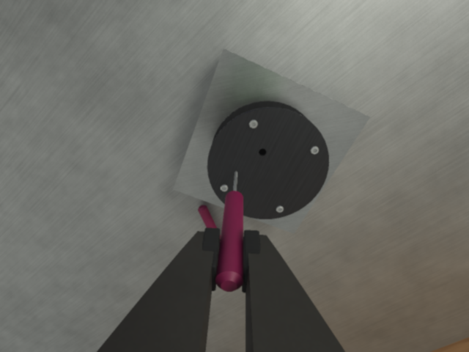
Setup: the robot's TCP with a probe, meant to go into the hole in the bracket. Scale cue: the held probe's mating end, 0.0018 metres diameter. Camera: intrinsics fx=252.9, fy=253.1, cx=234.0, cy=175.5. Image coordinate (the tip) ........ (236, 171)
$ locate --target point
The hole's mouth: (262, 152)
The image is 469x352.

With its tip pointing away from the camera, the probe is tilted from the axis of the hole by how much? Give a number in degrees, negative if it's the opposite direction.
-0.8
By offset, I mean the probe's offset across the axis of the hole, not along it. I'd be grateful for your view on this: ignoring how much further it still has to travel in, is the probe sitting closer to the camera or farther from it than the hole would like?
farther
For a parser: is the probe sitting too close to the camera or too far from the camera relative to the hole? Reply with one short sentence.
It is too far from the camera.
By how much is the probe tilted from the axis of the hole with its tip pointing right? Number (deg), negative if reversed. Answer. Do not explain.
+0.7
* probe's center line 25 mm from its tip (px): (234, 190)
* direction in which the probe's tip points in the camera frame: [0.03, -0.44, 0.90]
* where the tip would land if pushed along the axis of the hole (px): (236, 170)
